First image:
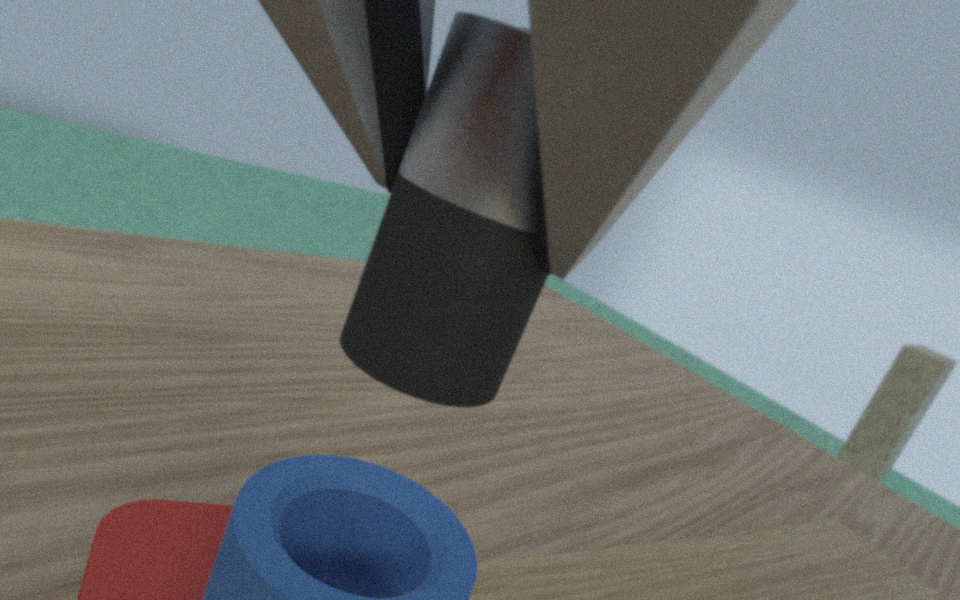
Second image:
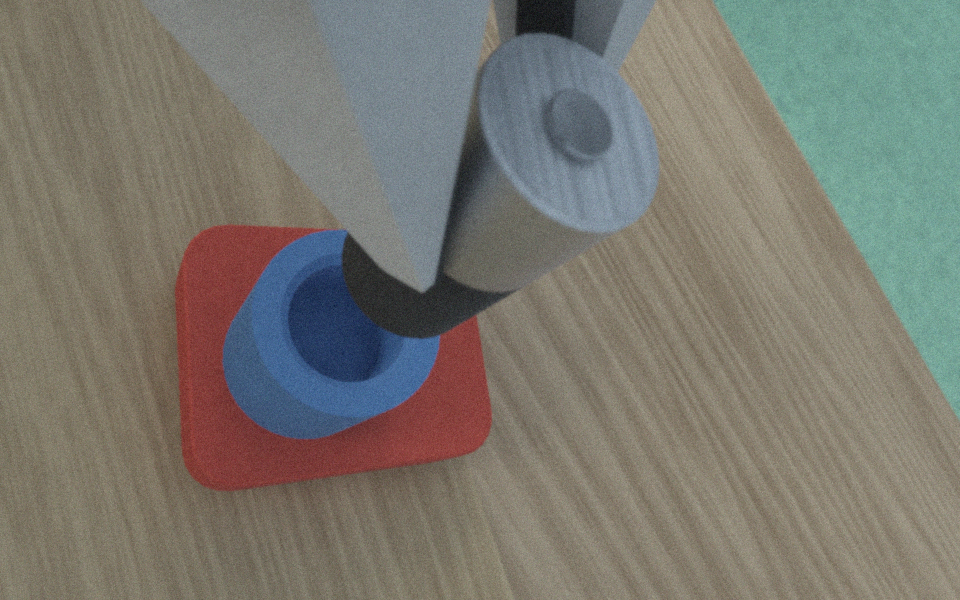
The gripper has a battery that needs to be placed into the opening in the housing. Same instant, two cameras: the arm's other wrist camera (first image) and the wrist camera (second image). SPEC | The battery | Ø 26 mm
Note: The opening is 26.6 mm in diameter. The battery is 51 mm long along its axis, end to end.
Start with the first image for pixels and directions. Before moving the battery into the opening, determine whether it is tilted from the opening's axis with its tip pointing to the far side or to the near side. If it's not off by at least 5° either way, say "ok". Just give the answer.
ok

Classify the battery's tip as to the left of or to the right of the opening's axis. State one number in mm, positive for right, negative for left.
-1.1

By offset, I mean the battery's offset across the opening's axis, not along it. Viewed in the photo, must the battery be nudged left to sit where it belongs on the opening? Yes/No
No
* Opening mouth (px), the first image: x=361, y=528
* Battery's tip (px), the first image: x=419, y=364
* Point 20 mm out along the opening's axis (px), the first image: x=401, y=427
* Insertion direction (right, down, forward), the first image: [-0.37, 0.90, 0.25]
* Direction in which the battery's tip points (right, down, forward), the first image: [-0.37, 0.90, 0.25]
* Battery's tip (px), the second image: x=411, y=269
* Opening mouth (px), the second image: x=352, y=319
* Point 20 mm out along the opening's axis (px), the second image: x=385, y=291
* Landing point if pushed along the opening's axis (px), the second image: x=356, y=316
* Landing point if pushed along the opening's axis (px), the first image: x=355, y=524

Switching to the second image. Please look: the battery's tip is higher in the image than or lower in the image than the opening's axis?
Higher

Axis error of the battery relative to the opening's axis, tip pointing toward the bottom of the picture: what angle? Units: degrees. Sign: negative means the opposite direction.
0.0
